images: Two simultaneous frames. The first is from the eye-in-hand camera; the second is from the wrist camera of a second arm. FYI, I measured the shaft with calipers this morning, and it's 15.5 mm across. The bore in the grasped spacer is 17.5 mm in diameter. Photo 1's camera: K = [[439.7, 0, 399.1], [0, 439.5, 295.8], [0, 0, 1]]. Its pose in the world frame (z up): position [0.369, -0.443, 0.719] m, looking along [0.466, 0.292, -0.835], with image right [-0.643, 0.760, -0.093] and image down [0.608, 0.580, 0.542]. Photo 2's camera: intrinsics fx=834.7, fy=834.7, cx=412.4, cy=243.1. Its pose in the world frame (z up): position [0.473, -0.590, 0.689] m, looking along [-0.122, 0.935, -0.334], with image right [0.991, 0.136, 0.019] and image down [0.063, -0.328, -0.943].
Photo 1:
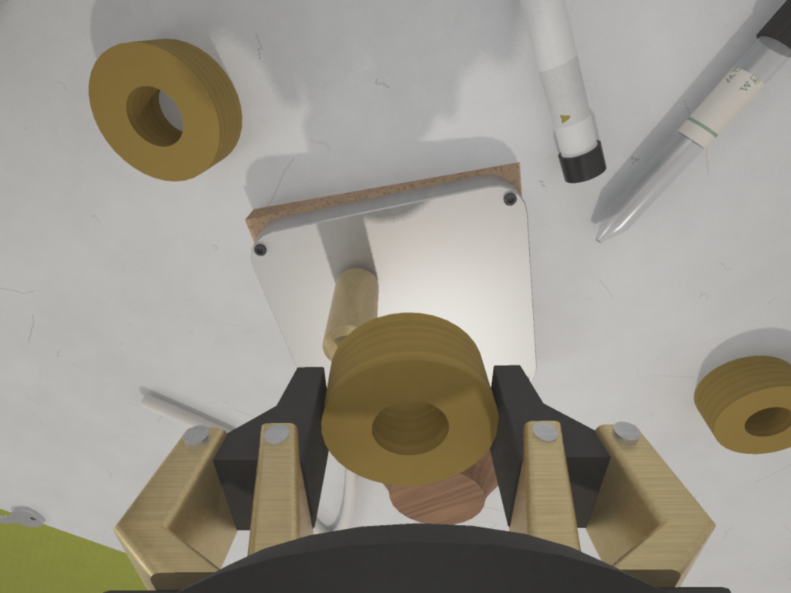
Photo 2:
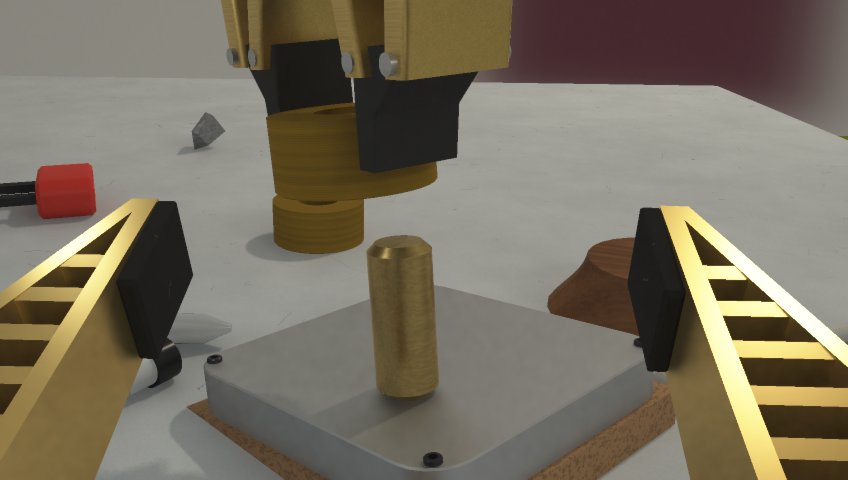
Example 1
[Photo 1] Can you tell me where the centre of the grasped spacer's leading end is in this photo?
[406, 375]

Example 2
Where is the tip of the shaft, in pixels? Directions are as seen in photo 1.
[348, 351]

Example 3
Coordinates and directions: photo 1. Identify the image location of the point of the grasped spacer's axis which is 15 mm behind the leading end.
[409, 418]

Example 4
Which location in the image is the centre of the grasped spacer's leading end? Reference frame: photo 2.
[356, 183]

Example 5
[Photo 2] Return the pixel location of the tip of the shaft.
[398, 241]

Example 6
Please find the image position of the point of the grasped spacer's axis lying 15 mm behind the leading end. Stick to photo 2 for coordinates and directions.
[350, 122]

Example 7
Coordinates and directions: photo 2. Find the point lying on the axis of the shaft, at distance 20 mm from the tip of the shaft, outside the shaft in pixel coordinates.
[393, 156]

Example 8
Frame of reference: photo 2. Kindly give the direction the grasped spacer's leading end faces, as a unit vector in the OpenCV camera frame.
[0.08, 0.96, 0.25]

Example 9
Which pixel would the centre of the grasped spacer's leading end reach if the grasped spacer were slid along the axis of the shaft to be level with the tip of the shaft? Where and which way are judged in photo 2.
[360, 230]

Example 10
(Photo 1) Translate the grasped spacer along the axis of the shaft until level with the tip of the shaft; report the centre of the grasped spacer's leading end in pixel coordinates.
[405, 347]

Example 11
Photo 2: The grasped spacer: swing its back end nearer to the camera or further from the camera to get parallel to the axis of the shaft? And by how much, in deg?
0 degrees

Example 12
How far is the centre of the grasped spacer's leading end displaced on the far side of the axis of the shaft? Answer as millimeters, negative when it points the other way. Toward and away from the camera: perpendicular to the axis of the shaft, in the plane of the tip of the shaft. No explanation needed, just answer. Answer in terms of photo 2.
+13.6

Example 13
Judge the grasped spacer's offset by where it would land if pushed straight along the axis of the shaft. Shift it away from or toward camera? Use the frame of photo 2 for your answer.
Toward

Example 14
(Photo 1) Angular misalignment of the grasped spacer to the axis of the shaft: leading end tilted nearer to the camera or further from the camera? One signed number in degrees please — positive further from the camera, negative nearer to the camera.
+1

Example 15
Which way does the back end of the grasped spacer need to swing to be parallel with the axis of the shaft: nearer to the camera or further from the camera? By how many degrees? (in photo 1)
Further, 1 degree
